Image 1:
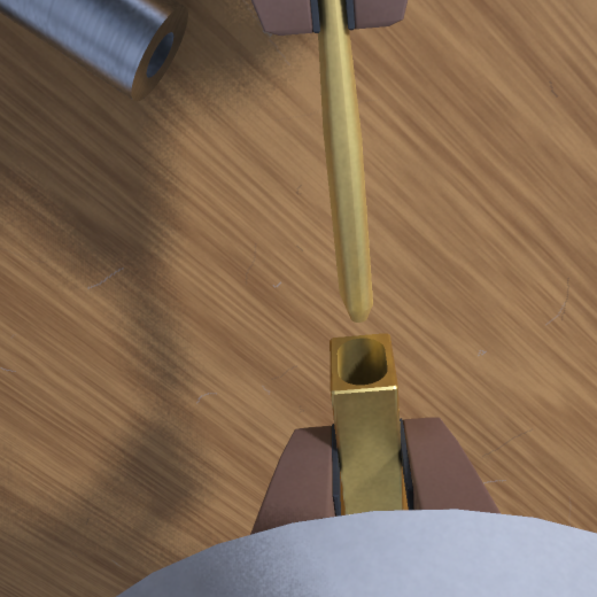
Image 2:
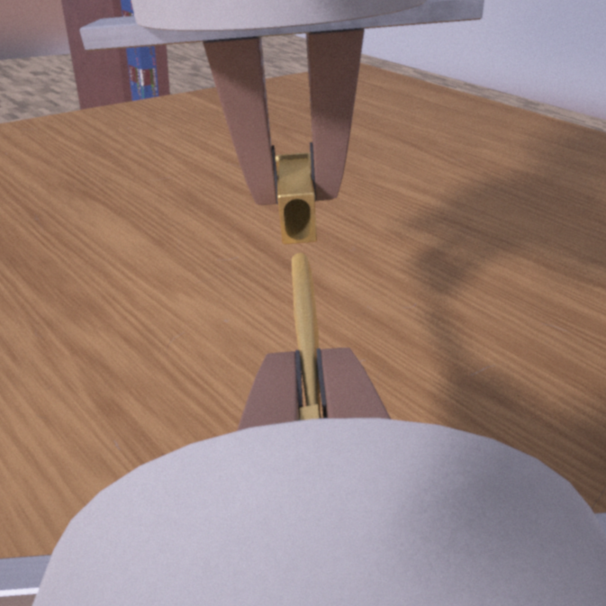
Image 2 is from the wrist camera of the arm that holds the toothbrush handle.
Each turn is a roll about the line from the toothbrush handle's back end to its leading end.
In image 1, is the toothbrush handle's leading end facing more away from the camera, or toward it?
away

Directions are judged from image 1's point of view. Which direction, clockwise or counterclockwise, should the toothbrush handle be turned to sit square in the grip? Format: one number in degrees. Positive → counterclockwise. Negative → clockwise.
-10
